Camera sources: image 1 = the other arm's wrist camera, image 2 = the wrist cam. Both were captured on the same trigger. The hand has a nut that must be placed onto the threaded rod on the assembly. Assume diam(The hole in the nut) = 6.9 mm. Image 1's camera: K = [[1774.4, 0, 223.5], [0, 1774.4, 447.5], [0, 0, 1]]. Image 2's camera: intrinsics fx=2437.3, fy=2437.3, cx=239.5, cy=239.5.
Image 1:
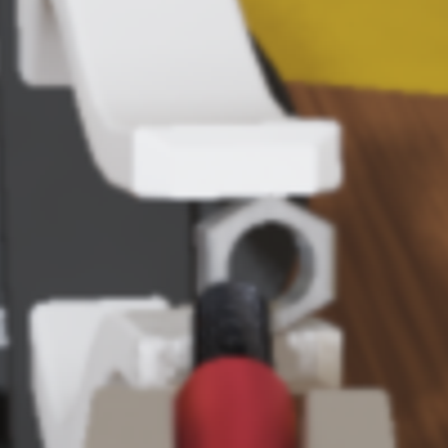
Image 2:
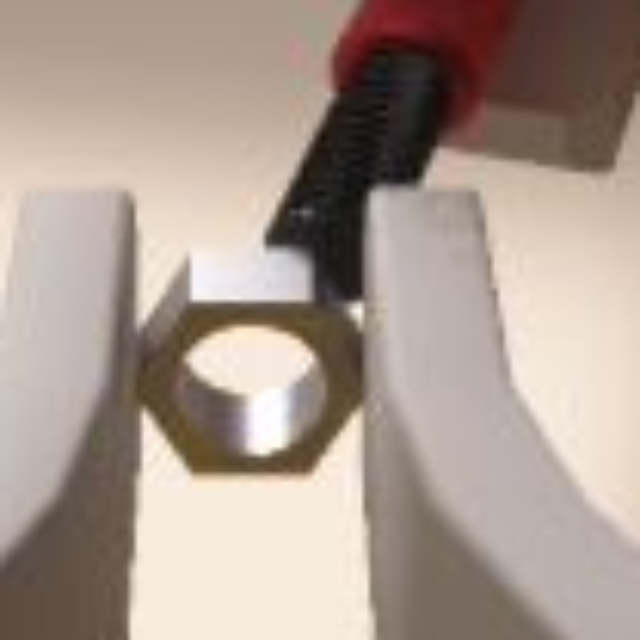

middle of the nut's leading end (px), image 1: [271, 266]
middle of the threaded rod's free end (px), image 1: [230, 313]
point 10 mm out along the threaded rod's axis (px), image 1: [228, 259]
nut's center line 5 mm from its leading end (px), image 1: [257, 260]
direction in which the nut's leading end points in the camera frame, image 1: [0.19, 0.20, -0.96]
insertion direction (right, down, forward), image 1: [0.01, 0.50, -0.87]
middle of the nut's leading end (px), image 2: [250, 333]
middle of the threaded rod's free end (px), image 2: [319, 262]
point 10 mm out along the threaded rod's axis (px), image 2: [254, 400]
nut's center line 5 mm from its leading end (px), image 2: [250, 389]
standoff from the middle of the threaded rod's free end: 2.5 mm
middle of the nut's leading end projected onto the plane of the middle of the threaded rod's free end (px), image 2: [266, 301]
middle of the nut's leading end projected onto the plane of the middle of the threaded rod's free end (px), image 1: [272, 280]
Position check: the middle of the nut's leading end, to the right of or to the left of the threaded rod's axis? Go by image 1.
right
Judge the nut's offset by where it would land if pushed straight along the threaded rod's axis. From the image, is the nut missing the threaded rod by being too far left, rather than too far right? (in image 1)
No
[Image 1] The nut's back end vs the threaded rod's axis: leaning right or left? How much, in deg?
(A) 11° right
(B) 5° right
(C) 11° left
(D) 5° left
C
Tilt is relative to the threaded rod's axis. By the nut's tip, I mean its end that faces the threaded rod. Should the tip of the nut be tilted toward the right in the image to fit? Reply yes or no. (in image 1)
no
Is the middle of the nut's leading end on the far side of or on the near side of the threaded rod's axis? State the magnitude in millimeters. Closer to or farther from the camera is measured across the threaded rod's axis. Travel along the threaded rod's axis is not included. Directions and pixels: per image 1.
near side, 2.5 mm
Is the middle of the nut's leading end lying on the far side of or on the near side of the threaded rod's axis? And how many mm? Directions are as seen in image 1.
near side, 2.5 mm
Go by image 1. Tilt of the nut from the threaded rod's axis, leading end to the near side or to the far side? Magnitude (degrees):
near side, 18°
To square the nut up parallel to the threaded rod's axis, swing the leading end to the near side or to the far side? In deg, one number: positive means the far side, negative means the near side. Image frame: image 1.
+18
